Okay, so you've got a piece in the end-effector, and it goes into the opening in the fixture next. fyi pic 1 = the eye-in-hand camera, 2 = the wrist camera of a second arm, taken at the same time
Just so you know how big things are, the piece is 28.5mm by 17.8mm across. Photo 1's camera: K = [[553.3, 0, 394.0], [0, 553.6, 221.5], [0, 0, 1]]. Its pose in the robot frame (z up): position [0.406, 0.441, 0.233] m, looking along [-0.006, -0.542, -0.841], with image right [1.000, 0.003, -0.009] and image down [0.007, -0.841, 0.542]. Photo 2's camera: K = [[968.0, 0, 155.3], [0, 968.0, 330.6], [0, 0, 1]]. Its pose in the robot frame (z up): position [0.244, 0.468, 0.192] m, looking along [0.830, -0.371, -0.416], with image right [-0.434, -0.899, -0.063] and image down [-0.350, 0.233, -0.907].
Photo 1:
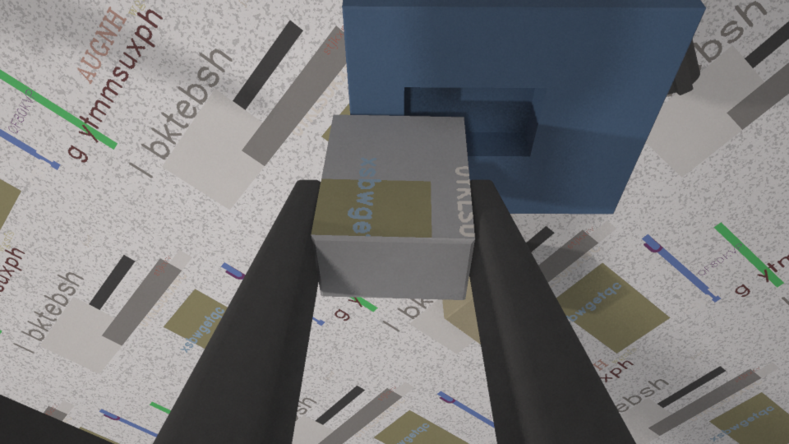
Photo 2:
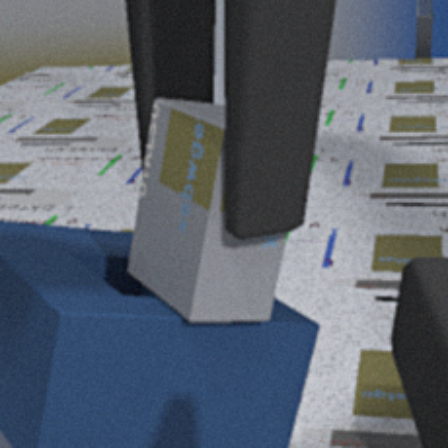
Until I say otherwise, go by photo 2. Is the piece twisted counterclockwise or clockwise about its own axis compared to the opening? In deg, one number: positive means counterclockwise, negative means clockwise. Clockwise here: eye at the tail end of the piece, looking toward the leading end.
0
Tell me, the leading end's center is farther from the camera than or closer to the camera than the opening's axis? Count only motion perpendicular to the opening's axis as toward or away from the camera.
closer
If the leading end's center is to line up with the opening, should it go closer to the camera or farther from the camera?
farther
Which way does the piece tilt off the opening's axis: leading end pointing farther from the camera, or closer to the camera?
farther
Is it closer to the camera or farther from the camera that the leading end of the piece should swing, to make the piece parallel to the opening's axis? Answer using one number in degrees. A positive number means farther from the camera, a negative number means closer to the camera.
-3
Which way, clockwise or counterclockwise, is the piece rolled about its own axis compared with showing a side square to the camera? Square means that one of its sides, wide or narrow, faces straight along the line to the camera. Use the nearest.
counterclockwise
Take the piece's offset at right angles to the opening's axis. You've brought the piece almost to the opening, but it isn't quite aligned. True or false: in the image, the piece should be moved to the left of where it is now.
True
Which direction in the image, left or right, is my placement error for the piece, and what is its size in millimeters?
Right, 13.2 mm
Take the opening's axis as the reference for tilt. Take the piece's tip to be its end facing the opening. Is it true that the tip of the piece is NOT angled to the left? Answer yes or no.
yes
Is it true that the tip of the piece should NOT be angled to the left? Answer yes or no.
no
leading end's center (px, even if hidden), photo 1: (398, 146)
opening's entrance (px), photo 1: (470, 123)
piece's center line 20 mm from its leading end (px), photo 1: (395, 207)
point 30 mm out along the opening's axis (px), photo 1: (483, 226)
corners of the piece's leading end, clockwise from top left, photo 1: (336, 115), (460, 117), (454, 174), (341, 171)
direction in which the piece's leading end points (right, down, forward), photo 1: [0.03, -0.72, 0.69]
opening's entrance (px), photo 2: (135, 275)
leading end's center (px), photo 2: (195, 297)
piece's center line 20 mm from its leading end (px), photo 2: (212, 201)
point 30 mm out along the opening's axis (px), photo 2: (162, 136)
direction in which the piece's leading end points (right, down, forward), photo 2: [-0.16, 0.93, 0.34]
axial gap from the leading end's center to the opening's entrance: 0.9 mm
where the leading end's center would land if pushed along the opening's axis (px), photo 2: (194, 301)
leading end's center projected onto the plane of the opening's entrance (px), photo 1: (398, 143)
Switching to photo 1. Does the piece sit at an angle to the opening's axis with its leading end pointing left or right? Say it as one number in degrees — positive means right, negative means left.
+1
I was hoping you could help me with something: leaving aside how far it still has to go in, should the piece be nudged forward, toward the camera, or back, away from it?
forward
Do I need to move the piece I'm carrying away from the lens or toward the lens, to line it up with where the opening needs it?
I need to move it toward the lens.
